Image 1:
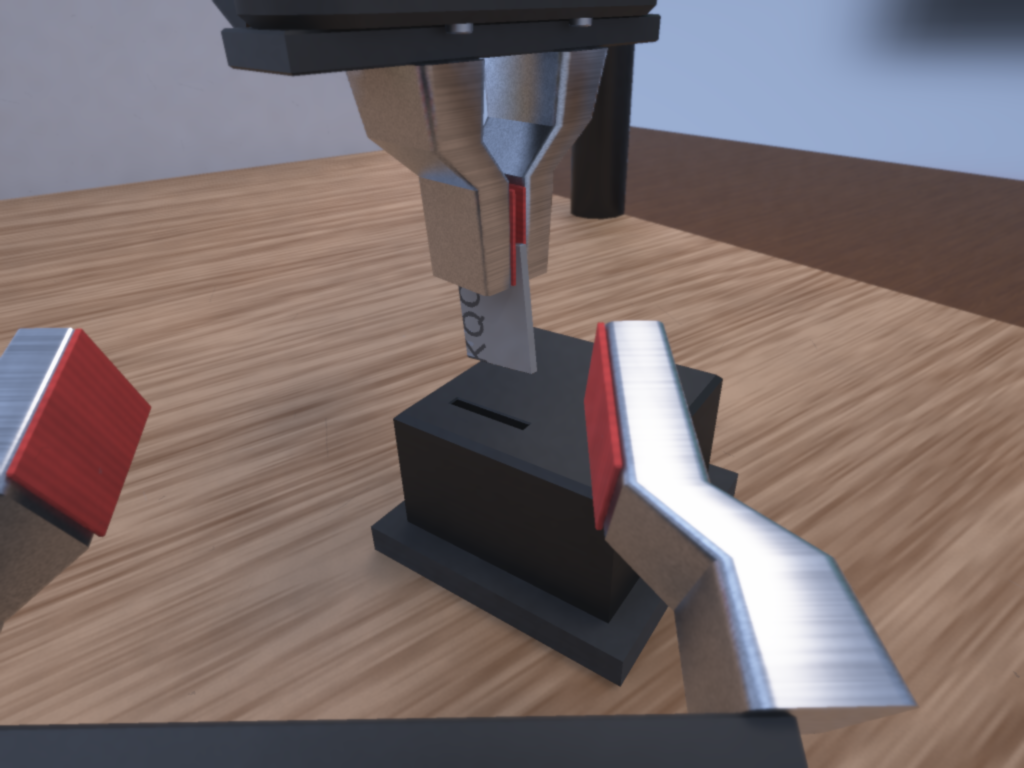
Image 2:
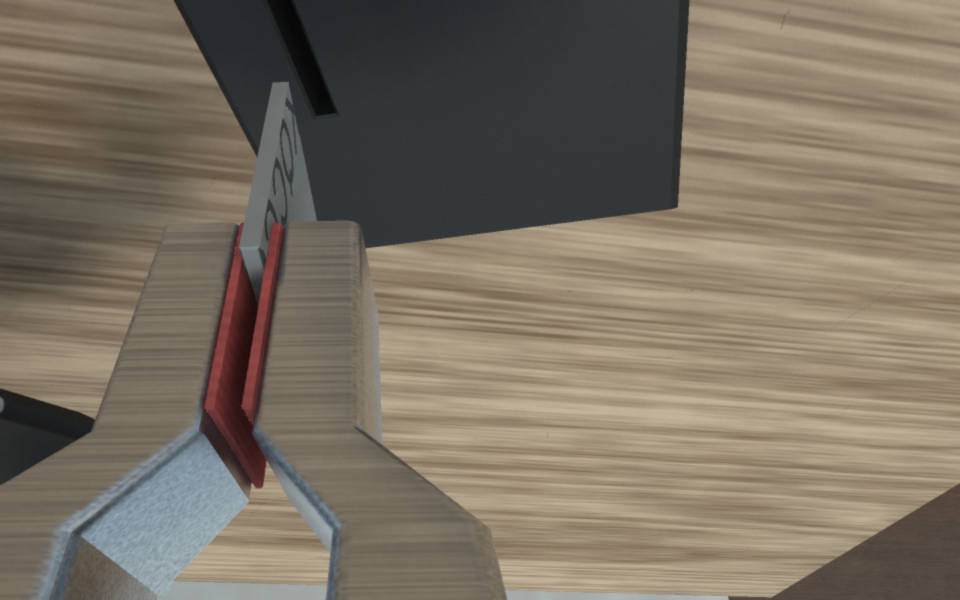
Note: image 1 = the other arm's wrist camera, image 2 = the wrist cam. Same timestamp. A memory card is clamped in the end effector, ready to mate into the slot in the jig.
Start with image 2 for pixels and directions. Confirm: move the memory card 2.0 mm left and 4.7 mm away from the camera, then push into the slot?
Not yet. That move goes the wrong way. Tilt the memory card's tail end 8 degrees away from the camera, pivoting on its leading end. Turn it 9 degrees counterclockwise, as seen from its tail end. Shift the memory card 2.0 mm left and 4.7 mm towards the camera. Then slide it straight in.
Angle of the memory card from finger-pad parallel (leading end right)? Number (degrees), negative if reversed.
-3
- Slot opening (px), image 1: (488, 412)
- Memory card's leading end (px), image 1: (500, 364)
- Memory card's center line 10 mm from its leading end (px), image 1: (496, 328)
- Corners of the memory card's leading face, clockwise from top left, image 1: (467, 357), (473, 355), (537, 371), (531, 374)
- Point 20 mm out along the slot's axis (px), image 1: (485, 348)
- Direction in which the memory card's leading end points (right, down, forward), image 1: [0.10, 0.92, 0.38]
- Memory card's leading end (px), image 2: (296, 157)
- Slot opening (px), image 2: (298, 51)
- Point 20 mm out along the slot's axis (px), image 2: (283, 146)
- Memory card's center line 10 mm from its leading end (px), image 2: (290, 203)
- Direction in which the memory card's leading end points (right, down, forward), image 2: [-0.07, -0.72, 0.69]
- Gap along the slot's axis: 16.9 mm
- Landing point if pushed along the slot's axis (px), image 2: (308, 79)
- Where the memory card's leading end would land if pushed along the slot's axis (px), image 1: (502, 418)
